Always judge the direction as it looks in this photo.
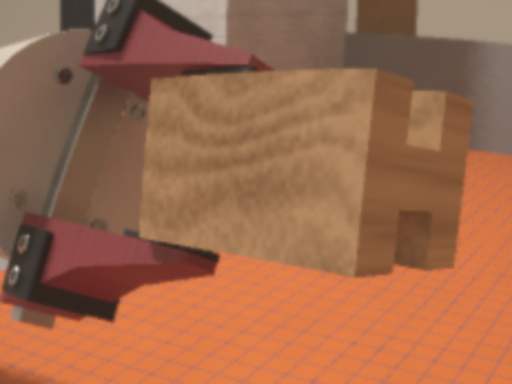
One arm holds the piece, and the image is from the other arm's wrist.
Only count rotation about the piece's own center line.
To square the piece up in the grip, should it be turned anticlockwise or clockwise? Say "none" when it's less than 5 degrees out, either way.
clockwise
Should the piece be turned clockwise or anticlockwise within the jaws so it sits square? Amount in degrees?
clockwise, 18 degrees
